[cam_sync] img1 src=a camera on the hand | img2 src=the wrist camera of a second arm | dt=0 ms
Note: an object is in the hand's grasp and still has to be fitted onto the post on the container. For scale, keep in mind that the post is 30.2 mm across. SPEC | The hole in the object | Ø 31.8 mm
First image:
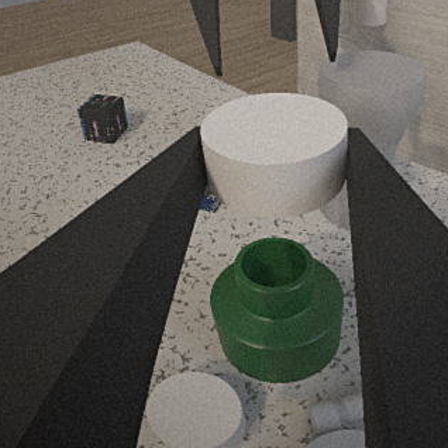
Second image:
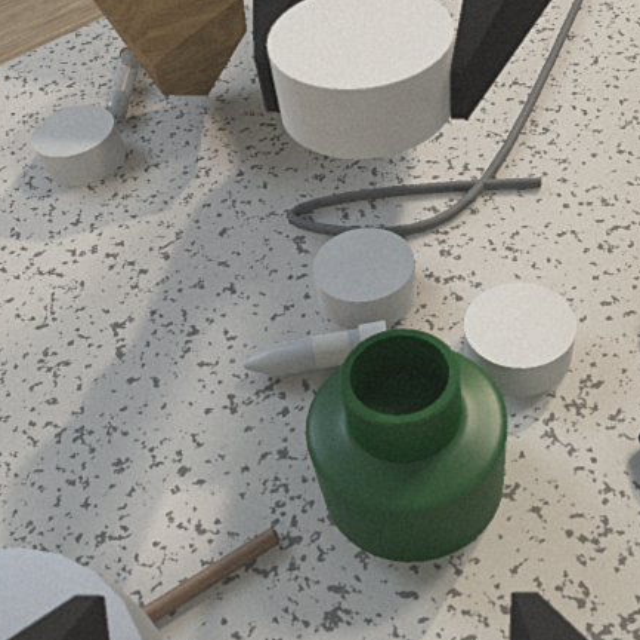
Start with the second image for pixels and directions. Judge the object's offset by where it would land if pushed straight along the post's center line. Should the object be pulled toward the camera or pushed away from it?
pulled
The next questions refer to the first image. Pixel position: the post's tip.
x=273, y=262
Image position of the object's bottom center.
x=276, y=174
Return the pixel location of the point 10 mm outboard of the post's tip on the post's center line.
x=272, y=244
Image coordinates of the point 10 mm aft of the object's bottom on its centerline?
x=274, y=141
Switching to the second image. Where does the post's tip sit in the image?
x=399, y=373
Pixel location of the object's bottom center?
x=367, y=104
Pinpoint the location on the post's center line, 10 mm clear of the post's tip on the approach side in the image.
x=395, y=348
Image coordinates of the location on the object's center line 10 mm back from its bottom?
x=362, y=58
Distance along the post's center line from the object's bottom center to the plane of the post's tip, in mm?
59 mm
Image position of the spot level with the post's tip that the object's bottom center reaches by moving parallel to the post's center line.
x=392, y=303
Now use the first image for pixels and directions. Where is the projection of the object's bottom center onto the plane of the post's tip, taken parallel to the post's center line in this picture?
x=284, y=310
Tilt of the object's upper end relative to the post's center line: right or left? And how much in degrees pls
left, 1°
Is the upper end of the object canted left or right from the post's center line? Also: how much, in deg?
left, 1°
